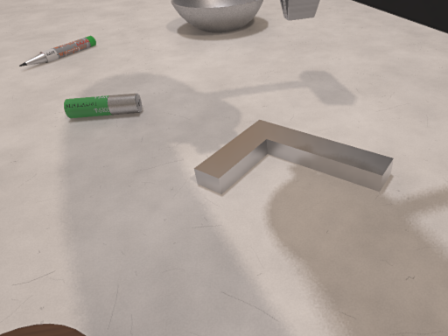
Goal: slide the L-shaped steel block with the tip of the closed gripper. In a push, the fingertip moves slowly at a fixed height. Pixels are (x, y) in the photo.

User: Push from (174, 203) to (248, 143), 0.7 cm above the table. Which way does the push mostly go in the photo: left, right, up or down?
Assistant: right

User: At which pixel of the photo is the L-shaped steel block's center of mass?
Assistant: (286, 154)

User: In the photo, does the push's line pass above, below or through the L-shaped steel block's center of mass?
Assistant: Above it

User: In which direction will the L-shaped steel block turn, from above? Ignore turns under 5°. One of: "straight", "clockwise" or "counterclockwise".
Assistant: clockwise
